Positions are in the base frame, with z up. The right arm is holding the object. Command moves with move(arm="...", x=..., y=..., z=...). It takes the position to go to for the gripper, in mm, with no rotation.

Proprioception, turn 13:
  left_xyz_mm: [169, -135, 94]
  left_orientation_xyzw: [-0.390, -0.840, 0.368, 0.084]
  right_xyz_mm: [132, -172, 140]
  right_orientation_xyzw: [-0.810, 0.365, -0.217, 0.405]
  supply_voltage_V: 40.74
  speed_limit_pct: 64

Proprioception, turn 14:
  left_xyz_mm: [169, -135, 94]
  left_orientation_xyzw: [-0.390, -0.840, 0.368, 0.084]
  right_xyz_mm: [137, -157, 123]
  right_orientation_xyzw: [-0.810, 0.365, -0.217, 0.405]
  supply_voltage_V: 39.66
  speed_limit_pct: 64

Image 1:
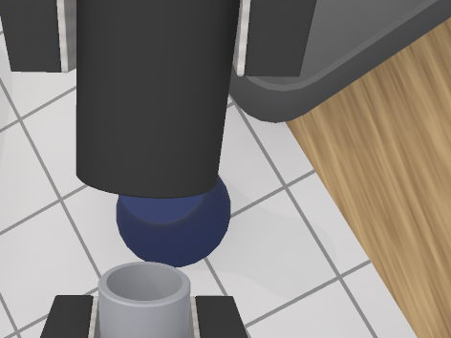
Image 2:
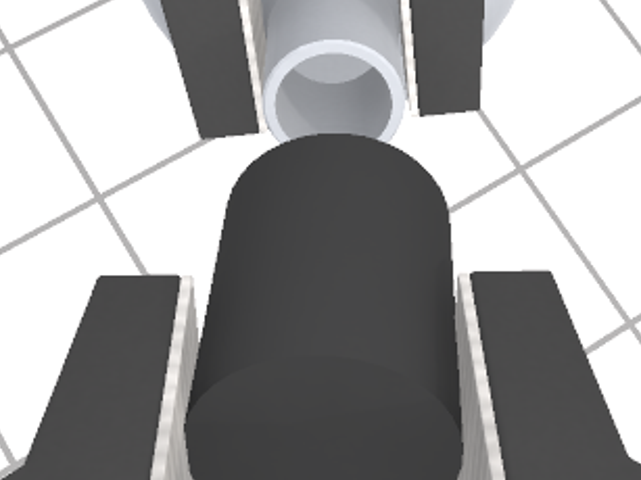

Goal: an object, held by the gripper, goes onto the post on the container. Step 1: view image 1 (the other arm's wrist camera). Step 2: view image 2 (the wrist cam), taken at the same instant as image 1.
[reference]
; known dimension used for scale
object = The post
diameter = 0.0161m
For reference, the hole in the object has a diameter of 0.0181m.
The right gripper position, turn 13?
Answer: [132, -172, 140]

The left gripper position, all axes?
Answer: [169, -135, 94]
